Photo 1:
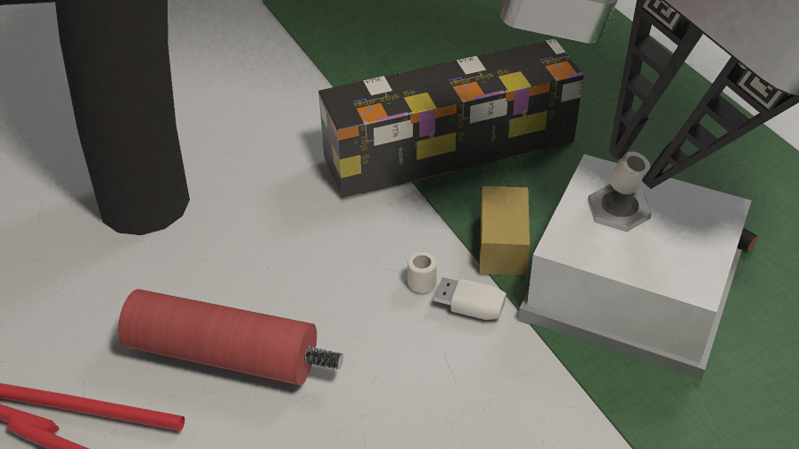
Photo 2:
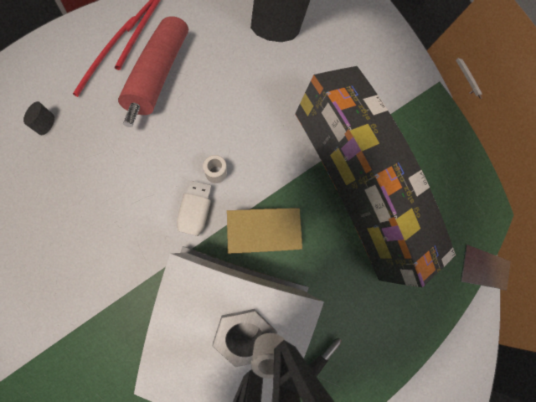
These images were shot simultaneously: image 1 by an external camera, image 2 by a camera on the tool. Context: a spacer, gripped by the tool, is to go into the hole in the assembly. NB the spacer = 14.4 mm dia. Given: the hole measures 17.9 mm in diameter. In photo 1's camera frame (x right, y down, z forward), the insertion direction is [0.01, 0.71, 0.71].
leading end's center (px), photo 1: [623, 182]
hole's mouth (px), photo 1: [619, 203]
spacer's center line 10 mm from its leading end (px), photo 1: [631, 169]
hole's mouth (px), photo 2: [244, 340]
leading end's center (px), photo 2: [270, 345]
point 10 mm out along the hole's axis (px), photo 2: [246, 348]
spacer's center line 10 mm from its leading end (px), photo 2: [269, 359]
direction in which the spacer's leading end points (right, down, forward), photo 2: [0.04, -0.05, 1.00]
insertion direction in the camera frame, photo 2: [-0.14, 0.19, 0.97]
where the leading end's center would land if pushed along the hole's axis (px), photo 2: [269, 342]
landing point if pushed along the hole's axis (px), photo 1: [622, 188]

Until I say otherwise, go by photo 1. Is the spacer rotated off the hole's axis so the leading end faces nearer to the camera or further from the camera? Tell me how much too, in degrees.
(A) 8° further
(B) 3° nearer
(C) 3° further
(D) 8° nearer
A

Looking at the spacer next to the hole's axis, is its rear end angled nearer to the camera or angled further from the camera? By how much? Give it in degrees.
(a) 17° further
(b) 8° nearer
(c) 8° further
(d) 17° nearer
b

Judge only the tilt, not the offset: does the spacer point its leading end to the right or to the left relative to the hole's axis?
left

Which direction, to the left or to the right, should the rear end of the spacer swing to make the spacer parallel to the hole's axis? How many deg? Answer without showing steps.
16° left

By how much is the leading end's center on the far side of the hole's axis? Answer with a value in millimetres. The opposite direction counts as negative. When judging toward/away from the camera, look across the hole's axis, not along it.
11

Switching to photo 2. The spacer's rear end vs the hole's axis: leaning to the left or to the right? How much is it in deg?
13° left
